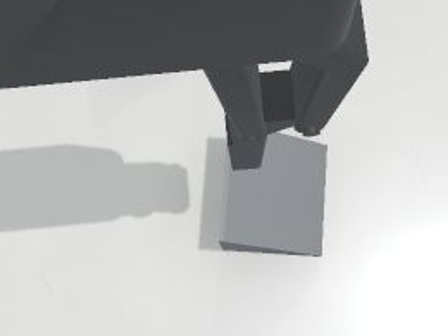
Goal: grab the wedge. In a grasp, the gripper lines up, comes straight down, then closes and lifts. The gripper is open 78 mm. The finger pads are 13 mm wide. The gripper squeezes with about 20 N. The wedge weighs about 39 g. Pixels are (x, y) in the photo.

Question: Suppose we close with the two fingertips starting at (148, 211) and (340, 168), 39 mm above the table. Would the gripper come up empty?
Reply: Yes.
